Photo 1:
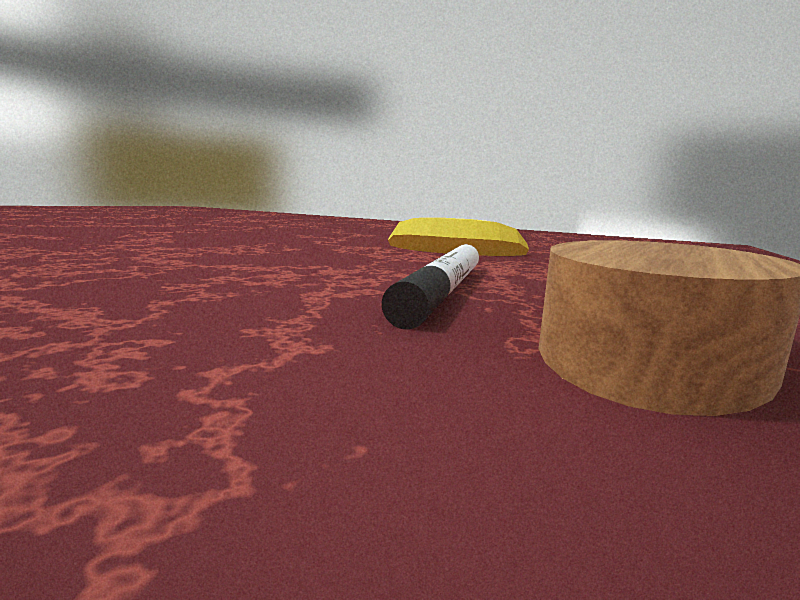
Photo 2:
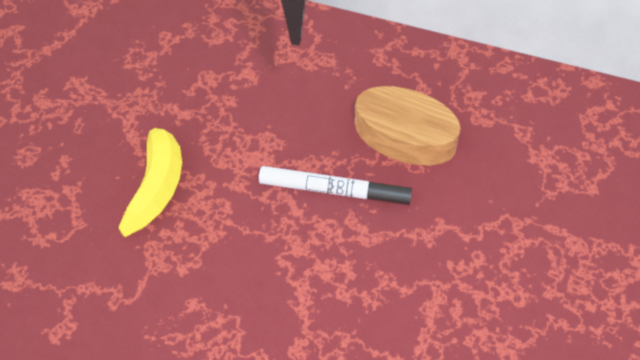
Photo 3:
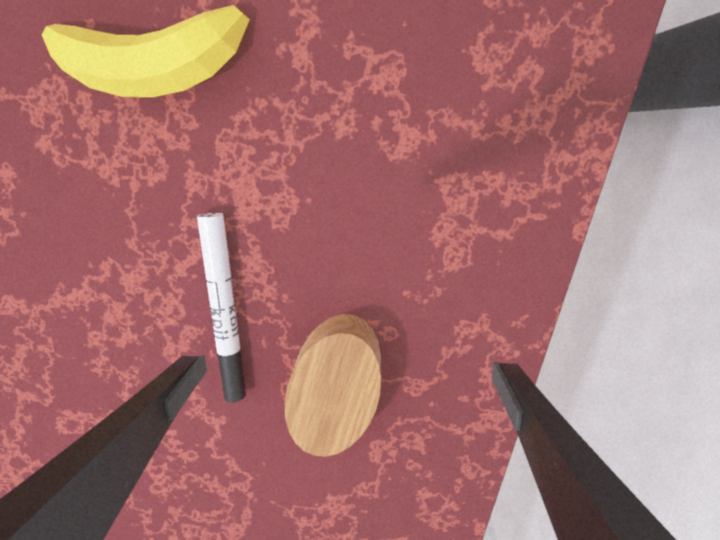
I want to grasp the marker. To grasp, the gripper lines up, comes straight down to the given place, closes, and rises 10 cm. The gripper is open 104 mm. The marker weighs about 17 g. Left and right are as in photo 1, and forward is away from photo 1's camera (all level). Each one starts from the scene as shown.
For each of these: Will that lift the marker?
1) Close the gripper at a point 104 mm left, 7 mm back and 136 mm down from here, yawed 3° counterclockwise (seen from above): Yes.
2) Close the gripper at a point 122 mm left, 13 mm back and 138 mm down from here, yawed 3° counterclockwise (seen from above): Yes.
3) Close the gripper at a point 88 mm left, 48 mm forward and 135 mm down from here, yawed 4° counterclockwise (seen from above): Yes.
